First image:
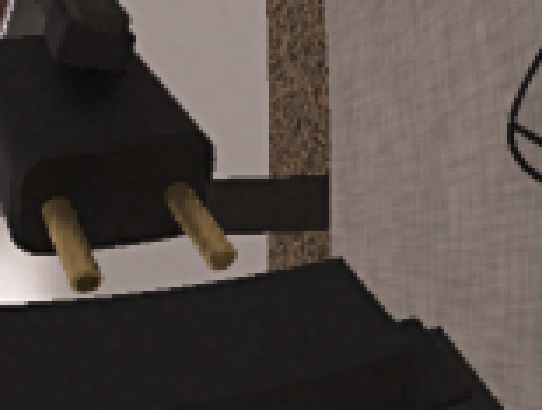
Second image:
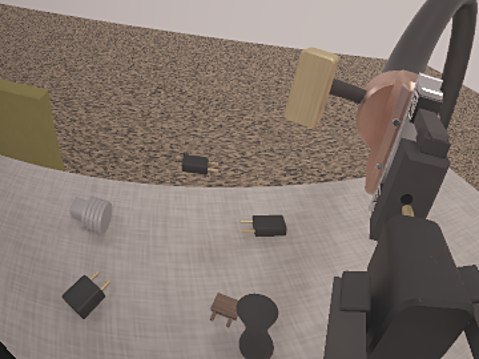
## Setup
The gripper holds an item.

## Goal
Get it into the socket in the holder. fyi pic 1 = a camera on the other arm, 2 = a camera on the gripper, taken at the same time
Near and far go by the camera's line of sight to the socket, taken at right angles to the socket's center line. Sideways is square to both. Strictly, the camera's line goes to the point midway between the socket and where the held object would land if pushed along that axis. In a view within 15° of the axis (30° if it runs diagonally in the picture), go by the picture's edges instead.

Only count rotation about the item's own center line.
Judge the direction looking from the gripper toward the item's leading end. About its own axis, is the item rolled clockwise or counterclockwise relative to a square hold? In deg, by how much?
15 degrees clockwise
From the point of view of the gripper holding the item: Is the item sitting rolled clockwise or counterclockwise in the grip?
clockwise
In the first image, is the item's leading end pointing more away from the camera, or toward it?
toward
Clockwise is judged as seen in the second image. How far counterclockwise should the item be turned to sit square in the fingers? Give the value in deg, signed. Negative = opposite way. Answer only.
15
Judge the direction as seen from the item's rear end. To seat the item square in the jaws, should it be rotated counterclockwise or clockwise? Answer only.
counterclockwise
